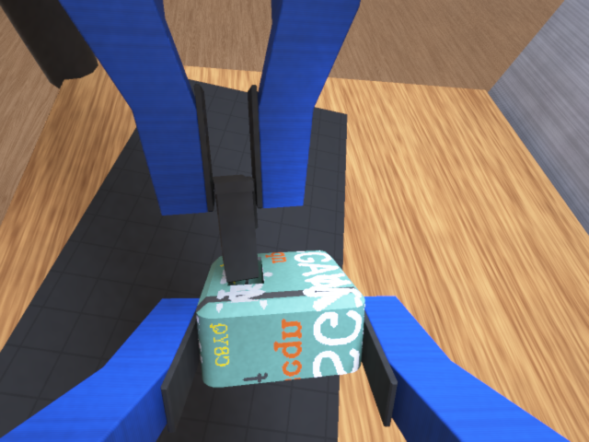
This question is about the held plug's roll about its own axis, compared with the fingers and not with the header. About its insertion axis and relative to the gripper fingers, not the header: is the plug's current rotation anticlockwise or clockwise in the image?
anticlockwise
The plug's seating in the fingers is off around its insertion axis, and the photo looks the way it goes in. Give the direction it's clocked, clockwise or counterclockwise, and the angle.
counterclockwise, 4°
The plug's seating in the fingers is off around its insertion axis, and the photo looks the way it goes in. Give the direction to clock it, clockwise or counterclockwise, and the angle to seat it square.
clockwise, 4°
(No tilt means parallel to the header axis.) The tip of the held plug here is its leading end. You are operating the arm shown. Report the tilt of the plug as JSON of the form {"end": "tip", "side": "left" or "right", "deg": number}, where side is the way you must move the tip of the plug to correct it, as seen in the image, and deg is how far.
{"end": "tip", "side": "left", "deg": 3}
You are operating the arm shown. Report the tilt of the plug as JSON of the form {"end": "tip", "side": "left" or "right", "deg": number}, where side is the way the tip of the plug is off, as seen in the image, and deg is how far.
{"end": "tip", "side": "right", "deg": 3}
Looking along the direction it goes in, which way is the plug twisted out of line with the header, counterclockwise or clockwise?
It's twisted 8° counterclockwise out of line.
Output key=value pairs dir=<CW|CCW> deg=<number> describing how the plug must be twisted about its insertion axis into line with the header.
dir=CW deg=8
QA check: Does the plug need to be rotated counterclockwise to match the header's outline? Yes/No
No
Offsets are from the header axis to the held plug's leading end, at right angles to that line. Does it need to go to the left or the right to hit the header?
right
